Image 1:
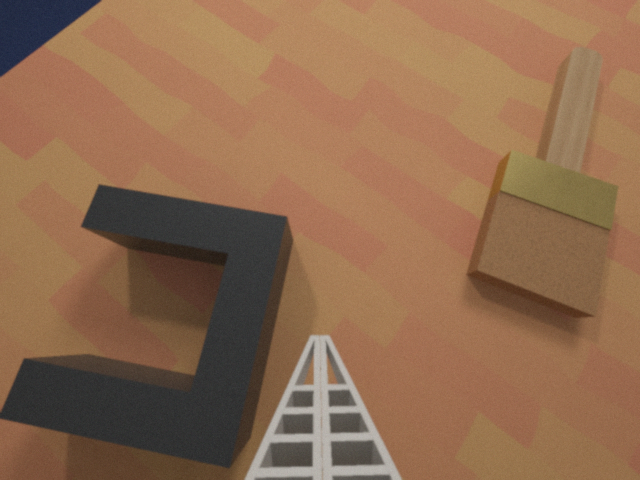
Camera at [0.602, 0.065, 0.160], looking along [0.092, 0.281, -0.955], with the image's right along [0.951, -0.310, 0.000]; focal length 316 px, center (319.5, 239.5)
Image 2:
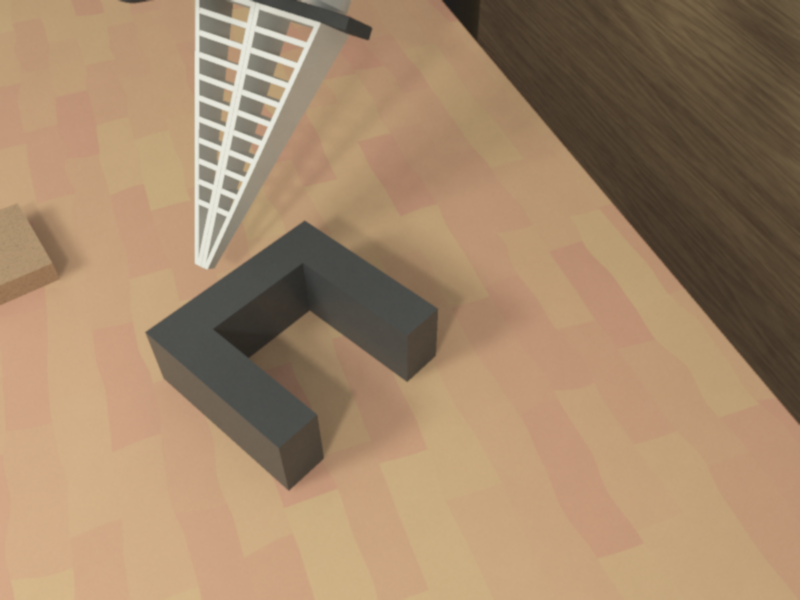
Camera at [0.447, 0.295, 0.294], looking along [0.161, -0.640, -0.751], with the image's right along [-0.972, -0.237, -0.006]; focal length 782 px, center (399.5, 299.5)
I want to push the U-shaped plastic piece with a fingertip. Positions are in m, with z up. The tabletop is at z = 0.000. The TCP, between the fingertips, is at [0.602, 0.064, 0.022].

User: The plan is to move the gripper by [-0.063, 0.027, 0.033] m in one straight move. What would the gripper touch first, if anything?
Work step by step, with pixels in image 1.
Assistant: Path of the gripper's tip: [319, 341] to [110, 321]
Height above the table: 0.022 m to 0.055 m
After 0.021 m, a finger hits the U-shaped plastic piece at [260, 333].
Answer: The U-shaped plastic piece
